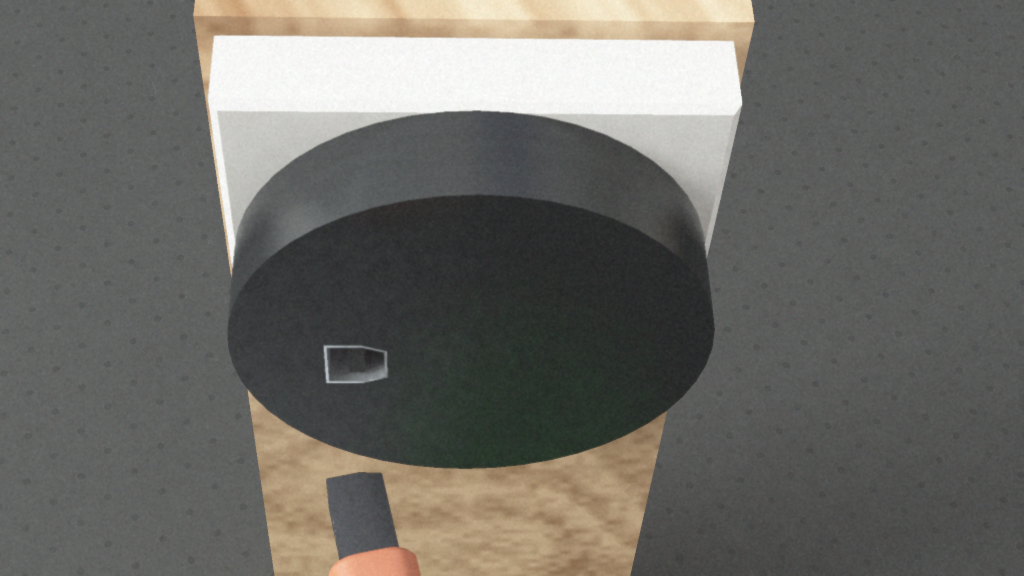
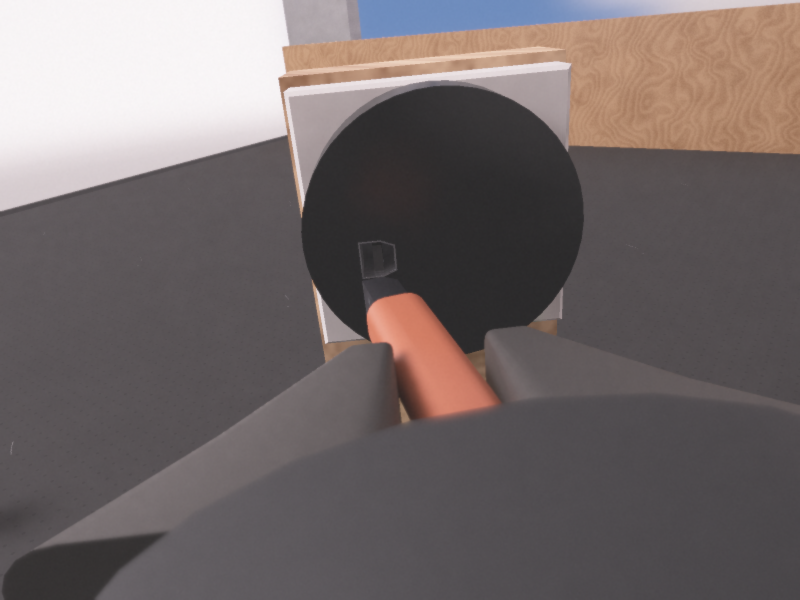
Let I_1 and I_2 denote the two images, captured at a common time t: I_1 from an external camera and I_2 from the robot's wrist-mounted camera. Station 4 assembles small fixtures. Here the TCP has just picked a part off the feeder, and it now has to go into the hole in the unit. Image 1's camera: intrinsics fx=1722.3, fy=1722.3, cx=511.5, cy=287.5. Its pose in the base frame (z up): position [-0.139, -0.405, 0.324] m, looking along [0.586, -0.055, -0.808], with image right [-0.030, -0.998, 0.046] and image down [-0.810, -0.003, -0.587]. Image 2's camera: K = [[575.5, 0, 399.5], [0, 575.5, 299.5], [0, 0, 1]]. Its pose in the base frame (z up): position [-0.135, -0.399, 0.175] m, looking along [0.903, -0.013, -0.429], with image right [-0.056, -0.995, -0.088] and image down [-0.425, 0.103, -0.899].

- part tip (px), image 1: [354, 487]
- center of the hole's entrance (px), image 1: [356, 364]
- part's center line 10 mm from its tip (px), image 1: [369, 555]
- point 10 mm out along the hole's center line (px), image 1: [354, 427]
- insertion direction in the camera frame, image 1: [-0.03, -0.81, 0.59]
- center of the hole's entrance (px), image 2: [378, 259]
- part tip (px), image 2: [381, 294]
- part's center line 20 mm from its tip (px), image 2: [408, 338]
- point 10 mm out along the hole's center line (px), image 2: [379, 275]
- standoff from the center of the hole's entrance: 18.8 mm
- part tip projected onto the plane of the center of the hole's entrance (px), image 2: [379, 261]
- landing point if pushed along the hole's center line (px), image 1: [358, 366]

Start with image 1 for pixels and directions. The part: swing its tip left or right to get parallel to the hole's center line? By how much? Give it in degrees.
12° right

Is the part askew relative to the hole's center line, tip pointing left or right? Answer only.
left

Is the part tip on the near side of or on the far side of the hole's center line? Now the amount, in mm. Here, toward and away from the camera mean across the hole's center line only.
0.5 mm to the far side
